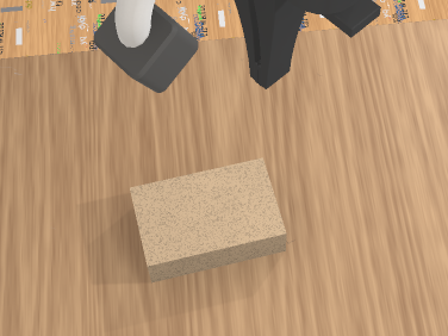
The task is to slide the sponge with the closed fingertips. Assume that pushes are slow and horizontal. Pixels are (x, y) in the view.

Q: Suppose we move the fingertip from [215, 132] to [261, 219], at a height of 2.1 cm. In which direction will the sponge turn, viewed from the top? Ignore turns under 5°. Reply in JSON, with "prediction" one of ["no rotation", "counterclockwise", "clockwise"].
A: {"prediction": "clockwise"}
